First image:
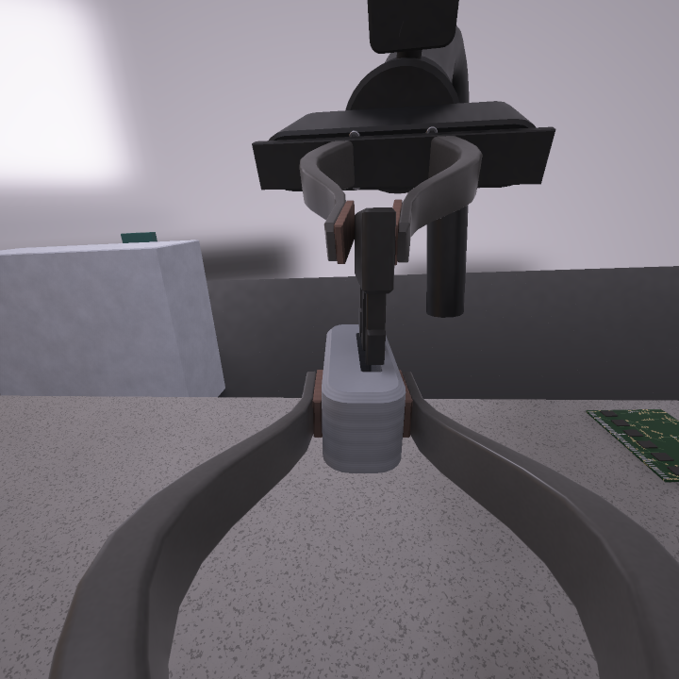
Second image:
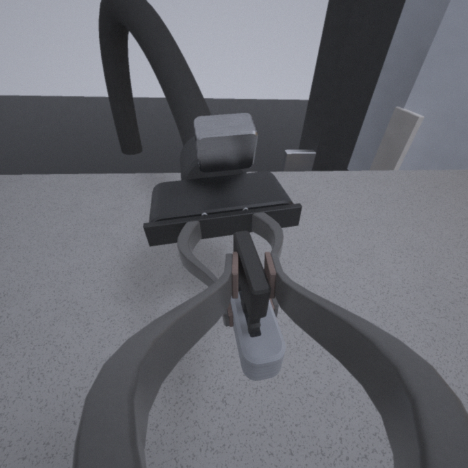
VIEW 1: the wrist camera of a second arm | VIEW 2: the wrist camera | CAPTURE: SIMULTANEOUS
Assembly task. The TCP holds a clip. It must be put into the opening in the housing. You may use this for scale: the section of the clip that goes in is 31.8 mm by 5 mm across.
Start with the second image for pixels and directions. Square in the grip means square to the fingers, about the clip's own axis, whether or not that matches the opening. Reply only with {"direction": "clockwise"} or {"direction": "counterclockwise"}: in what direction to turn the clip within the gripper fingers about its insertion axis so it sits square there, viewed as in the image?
{"direction": "clockwise"}
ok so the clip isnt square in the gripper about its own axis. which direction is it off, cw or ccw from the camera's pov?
ccw
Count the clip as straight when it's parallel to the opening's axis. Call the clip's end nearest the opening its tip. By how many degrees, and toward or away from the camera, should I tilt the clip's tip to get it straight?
1.7 degrees, toward the camera.
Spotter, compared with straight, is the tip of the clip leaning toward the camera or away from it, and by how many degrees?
Away from the camera, 1.7°
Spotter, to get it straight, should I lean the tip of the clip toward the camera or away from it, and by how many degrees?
Toward the camera, 1.7°
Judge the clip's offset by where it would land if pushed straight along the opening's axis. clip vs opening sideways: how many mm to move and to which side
0.8 mm, right
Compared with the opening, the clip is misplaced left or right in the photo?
Left
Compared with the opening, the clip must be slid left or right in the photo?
Right
